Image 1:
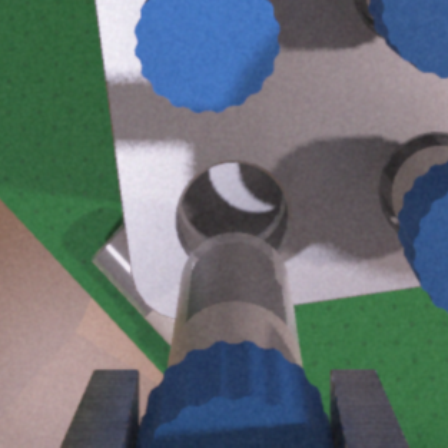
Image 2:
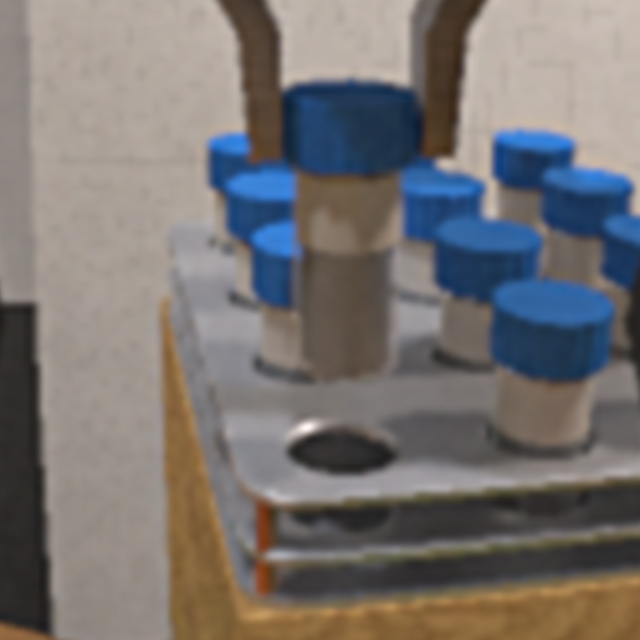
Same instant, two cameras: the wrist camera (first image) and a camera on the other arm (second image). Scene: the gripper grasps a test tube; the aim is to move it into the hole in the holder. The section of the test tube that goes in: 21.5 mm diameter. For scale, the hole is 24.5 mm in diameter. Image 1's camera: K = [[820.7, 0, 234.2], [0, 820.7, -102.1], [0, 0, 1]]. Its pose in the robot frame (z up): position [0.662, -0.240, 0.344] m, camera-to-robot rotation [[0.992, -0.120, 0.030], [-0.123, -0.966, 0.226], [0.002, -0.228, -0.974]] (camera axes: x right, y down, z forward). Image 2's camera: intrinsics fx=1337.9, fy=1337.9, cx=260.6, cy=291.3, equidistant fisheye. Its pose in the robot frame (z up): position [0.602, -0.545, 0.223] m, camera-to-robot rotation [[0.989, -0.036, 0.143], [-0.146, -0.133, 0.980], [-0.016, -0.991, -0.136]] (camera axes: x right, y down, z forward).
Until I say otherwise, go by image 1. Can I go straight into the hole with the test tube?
No. Shift the test tube 4.4 mm toward the camera. Then slide it straight in.
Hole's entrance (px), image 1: [234, 219]
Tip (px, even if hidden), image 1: [234, 285]
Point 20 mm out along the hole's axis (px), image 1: [237, 258]
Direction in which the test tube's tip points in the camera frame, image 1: [0.00, 0.00, 1.00]
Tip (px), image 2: [345, 364]
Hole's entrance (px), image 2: [341, 447]
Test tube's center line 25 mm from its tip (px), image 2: [347, 251]
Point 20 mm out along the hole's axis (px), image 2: [346, 363]
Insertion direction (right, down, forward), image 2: [-0.02, 0.93, 0.36]
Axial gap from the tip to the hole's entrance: 21.7 mm
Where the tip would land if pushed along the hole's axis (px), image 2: [341, 456]
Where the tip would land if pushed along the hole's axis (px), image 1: [231, 239]
